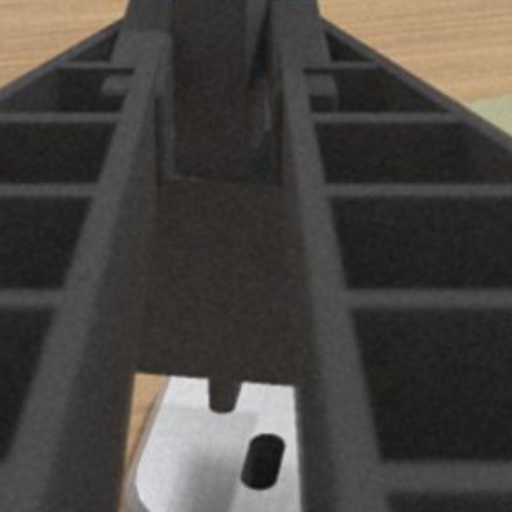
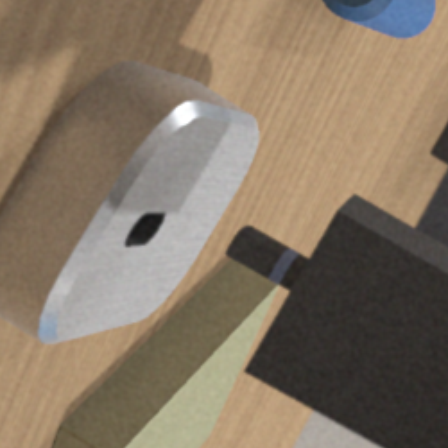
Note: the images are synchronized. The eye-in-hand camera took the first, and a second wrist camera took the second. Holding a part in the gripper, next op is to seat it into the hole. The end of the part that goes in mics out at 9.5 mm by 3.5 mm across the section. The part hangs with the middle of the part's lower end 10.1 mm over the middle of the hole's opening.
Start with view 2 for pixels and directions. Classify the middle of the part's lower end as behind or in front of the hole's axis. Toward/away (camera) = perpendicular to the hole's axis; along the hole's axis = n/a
In front
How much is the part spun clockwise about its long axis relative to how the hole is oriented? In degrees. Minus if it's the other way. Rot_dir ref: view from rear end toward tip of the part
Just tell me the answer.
-2
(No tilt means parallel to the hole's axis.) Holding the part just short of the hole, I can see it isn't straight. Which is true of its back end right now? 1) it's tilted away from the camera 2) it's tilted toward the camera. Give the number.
1
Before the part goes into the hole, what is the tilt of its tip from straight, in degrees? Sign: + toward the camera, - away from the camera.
+7°
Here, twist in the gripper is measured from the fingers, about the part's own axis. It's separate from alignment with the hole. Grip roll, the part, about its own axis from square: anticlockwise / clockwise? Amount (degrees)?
9° clockwise
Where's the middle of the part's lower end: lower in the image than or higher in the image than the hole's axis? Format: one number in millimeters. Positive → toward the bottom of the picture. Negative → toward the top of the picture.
-4.7
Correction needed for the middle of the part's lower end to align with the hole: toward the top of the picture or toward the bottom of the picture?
Down
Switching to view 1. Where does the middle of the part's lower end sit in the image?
(226, 394)
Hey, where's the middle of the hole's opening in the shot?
(263, 461)
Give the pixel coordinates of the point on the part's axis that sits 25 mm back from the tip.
(225, 213)
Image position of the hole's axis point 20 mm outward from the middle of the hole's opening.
(264, 333)
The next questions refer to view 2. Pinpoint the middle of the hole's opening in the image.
(145, 229)
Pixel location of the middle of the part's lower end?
(236, 238)
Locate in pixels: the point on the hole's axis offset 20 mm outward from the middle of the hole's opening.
(286, 316)
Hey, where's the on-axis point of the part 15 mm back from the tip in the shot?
(345, 300)
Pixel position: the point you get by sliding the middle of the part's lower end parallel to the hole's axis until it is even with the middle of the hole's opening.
(165, 195)
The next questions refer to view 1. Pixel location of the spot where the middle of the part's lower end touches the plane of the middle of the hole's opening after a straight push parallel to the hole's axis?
(226, 456)
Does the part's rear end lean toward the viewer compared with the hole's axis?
No
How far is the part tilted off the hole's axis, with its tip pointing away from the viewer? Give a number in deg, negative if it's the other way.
-7
